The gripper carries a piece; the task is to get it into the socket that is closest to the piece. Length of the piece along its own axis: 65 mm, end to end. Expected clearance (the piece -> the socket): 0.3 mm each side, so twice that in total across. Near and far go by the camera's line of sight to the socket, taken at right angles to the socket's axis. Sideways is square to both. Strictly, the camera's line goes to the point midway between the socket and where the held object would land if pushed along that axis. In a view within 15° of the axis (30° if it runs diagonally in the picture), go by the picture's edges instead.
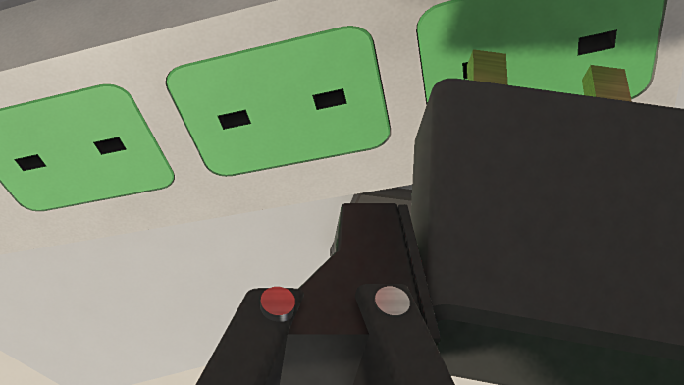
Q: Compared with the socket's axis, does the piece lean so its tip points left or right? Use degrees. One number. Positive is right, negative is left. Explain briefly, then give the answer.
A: Tip at (543, 65)
50 mm back along its center line: (567, 282)
If it were straight, that would be at (630, 277)
The difference has a component of 61.0 px left
At about 7.34 px/mm, that's 61.0 / 7.34 = 8.3 mm
Its rear end leans asin(8.3 / 50) = 10° that way, so its tip points right
So: +10
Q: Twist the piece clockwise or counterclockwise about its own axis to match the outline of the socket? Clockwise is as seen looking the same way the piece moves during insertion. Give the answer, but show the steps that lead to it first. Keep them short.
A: Across its tip, its midline runs from (470, 55) to (619, 75)
Matched to the socket, that would run from (467, 72) to (626, 56)
So it's rolled about 19° clockwise
So: Counterclockwise
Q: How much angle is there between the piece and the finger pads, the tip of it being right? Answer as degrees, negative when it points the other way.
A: +12
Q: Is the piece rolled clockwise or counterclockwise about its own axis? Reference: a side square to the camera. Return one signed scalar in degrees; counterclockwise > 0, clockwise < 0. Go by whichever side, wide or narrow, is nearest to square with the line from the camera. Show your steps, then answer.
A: Across its tip, its midline runs from (470, 55) to (619, 75)
Square to the camera, that would run from (468, 77) to (627, 51)
So it's rolled about 24° clockwise
So: -24
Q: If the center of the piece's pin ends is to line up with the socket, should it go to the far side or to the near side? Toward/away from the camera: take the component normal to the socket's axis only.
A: Far side
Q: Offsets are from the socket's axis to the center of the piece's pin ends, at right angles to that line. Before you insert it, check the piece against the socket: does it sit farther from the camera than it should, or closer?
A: Closer
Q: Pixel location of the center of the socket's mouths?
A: (537, 55)
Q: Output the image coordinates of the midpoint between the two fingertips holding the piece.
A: (549, 235)
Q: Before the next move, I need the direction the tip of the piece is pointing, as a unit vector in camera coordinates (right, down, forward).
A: [0.21, -0.78, 0.58]
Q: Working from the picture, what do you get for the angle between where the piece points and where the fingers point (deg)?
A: 13
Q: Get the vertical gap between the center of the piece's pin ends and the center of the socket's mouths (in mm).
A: 4.9
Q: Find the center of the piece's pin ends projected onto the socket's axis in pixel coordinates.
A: (543, 70)
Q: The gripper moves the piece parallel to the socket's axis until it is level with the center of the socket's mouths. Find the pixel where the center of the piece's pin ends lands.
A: (537, 49)
